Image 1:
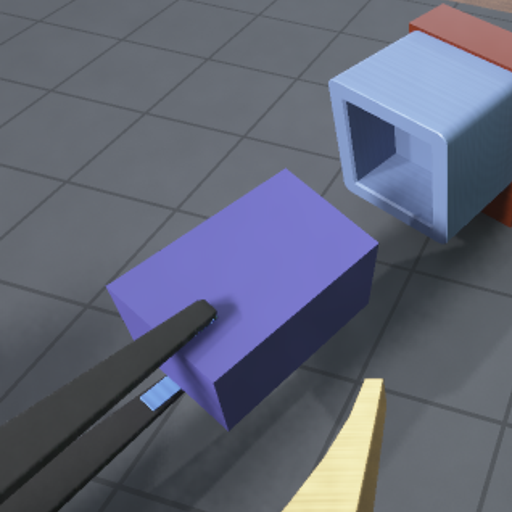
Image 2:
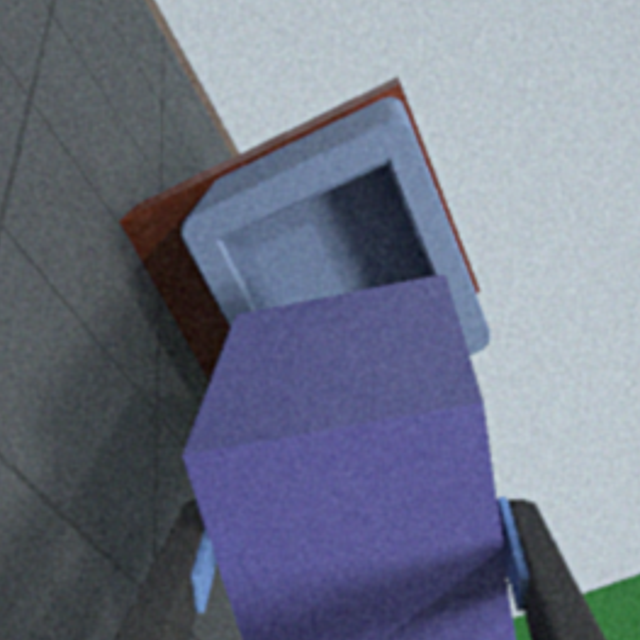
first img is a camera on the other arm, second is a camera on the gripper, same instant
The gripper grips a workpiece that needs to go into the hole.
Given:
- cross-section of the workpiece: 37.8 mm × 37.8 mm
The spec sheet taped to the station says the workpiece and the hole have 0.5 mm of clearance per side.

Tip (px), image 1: (329, 239)
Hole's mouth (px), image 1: (389, 166)
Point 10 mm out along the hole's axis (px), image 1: (370, 180)
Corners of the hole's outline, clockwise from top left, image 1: (344, 101), (429, 146), (431, 226), (355, 182)
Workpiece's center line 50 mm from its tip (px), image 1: (195, 344)
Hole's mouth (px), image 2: (340, 286)
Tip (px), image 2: (360, 392)
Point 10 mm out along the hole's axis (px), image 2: (340, 300)
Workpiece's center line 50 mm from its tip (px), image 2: (360, 527)
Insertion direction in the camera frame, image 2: [0.00, -0.50, 0.87]
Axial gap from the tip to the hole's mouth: 39.3 mm
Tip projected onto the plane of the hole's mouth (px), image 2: (360, 325)
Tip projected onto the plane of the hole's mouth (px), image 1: (409, 176)
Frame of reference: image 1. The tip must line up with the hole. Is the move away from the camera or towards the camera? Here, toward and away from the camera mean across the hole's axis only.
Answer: Away
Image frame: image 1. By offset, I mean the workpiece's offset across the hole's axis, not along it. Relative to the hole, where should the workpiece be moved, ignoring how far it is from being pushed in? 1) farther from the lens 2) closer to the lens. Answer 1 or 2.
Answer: 1
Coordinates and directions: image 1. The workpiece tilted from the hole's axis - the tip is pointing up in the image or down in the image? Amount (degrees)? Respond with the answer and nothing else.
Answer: 0.0°
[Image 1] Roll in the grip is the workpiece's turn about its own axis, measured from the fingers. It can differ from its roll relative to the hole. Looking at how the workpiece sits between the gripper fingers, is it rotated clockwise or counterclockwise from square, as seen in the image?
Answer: Counterclockwise
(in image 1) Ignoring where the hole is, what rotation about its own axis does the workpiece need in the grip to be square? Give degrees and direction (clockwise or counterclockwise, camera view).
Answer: 10.9° clockwise
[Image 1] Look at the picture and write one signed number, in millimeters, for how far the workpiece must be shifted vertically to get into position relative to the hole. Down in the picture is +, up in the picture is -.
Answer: -7.4 mm
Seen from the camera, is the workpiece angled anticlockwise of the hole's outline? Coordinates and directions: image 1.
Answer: No
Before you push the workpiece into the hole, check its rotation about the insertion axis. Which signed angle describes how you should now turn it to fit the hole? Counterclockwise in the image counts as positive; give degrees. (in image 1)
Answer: +13.2°
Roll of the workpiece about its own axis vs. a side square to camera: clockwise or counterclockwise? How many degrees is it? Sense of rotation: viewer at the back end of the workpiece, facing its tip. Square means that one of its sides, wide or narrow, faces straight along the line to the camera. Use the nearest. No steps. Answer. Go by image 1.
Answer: Counterclockwise, 24.1°
